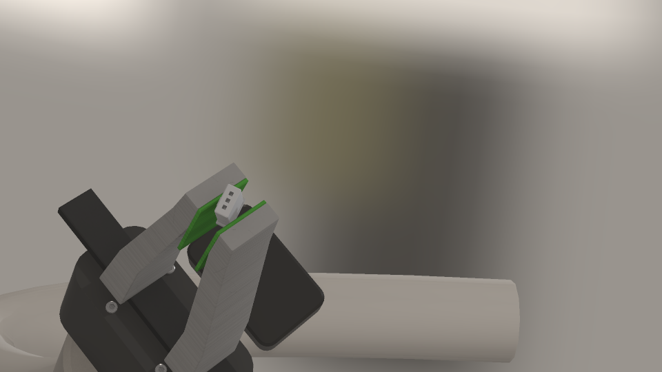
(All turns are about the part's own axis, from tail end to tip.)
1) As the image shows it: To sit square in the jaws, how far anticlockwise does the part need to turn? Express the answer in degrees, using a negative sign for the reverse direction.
-25
